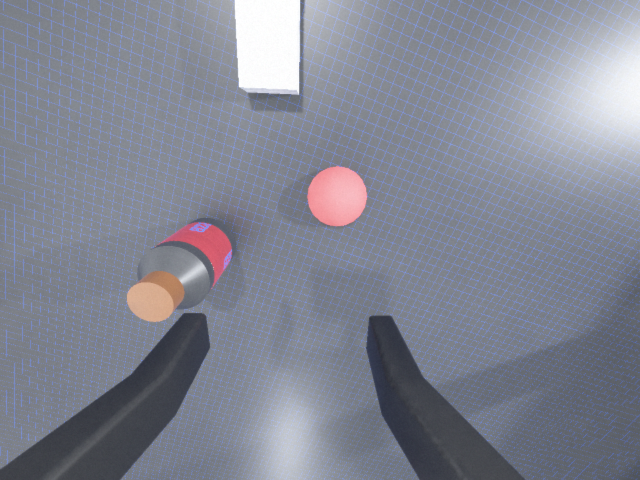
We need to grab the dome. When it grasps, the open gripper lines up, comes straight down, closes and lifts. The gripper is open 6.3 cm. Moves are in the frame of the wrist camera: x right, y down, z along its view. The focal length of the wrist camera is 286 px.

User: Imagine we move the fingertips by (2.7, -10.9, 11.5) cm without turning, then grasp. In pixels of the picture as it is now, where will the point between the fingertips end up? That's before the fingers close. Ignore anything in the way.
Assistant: (337, 150)

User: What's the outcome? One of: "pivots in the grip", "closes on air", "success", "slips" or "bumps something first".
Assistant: closes on air
